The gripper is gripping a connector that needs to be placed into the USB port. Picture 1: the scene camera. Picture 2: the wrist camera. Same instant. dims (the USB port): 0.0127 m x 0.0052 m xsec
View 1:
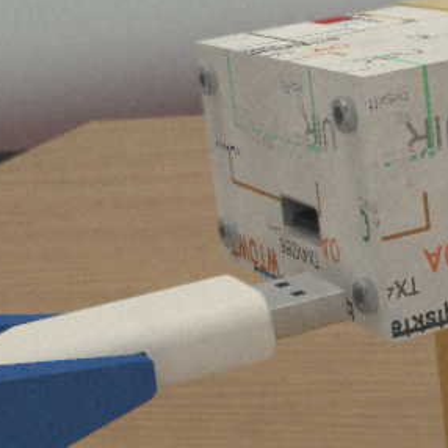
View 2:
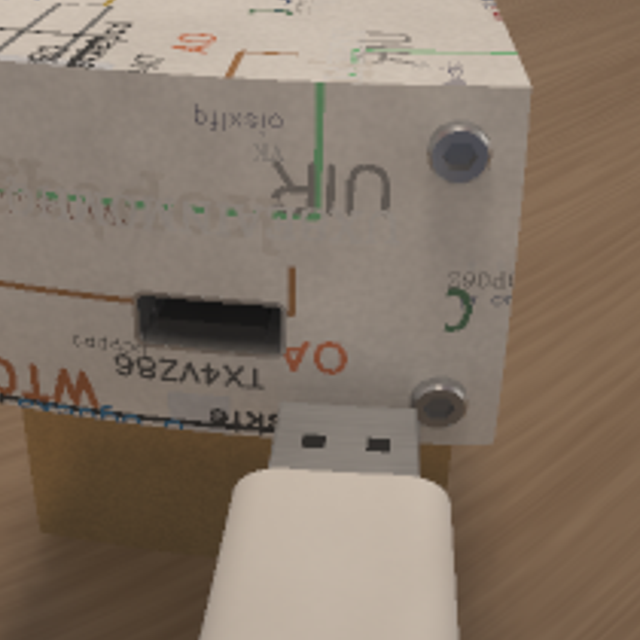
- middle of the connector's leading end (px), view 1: (329, 295)
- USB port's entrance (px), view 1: (300, 219)
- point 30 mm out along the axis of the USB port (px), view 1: (105, 264)
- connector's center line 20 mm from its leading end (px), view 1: (196, 329)
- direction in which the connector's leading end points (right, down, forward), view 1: [0.89, -0.17, 0.43]
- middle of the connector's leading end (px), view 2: (347, 423)
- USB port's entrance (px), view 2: (209, 325)
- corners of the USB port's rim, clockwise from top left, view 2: (137, 294), (282, 306), (281, 354), (139, 342)
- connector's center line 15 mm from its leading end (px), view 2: (338, 536)
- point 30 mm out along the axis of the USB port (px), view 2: (132, 561)
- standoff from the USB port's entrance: 2.5 mm
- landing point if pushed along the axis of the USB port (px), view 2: (348, 407)
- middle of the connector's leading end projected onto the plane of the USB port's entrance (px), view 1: (344, 291)
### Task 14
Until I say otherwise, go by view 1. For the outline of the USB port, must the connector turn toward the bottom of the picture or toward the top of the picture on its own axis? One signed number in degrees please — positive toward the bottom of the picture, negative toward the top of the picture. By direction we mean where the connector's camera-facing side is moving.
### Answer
-1.0
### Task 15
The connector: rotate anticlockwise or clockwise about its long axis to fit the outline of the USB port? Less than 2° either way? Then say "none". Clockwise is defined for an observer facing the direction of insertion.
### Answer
none
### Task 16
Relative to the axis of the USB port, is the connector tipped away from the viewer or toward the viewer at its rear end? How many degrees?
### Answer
0.0°
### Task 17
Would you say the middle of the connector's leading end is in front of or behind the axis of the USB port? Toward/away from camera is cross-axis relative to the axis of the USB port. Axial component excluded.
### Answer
in front
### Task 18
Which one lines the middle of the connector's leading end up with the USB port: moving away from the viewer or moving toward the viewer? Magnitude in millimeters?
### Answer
9.6 mm away
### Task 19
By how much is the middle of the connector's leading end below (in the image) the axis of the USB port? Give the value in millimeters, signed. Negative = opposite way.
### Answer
+11.4
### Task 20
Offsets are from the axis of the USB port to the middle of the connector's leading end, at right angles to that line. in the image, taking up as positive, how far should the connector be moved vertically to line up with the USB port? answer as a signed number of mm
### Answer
+11.4 mm
